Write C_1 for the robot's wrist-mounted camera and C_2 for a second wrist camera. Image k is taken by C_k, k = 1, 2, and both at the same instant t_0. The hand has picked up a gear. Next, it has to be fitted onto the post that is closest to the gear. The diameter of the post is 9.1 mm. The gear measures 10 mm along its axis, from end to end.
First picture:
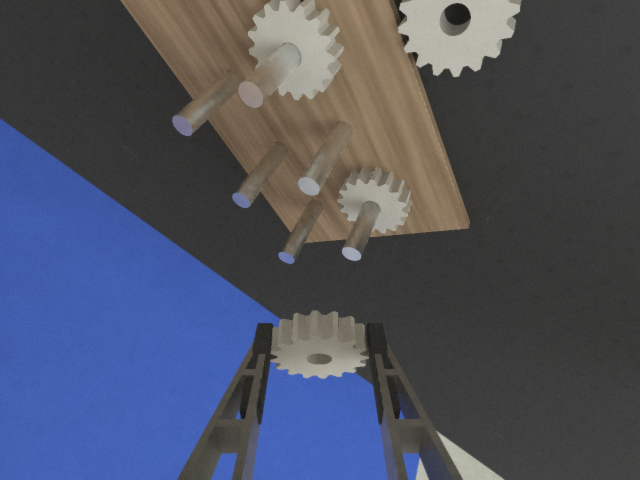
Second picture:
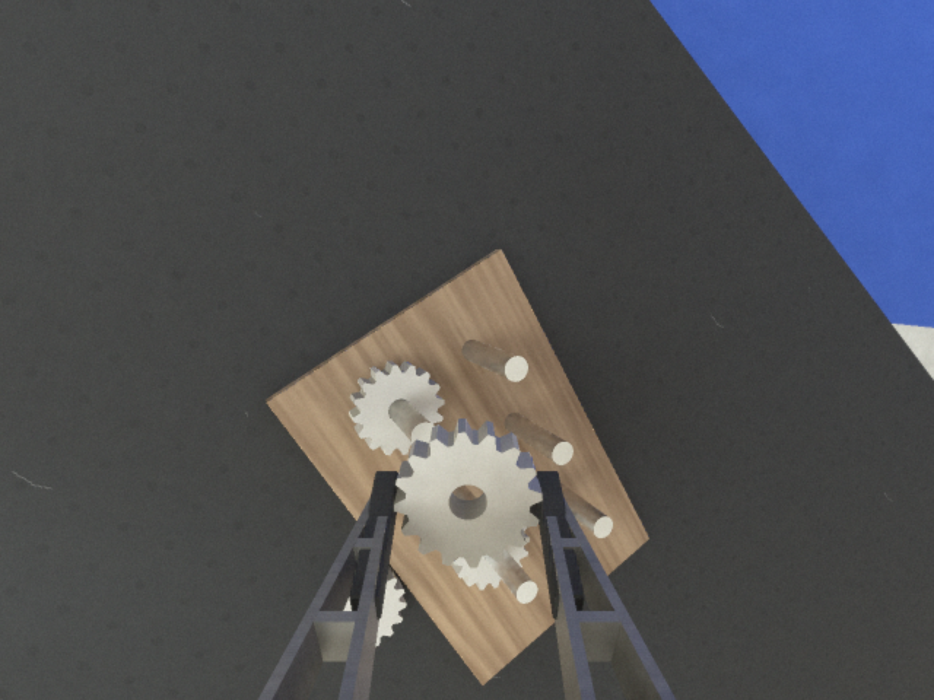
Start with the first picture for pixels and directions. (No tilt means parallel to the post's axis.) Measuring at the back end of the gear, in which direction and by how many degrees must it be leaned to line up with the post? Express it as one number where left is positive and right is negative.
+21°

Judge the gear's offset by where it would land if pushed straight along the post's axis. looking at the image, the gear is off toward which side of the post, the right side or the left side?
the right side

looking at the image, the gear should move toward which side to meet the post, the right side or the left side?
the left side

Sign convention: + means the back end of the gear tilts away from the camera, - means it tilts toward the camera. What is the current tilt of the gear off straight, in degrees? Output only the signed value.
-7
